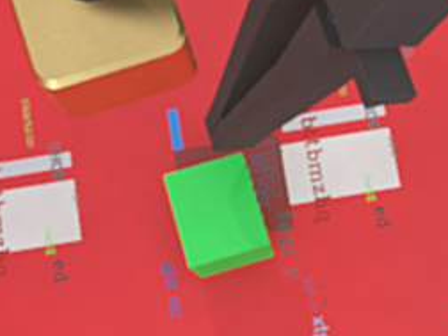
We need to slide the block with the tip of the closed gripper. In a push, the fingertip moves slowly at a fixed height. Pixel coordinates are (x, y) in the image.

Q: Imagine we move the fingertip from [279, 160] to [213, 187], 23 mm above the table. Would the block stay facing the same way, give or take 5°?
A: No

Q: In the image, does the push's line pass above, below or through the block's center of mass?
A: Above it

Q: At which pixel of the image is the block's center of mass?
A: [221, 217]
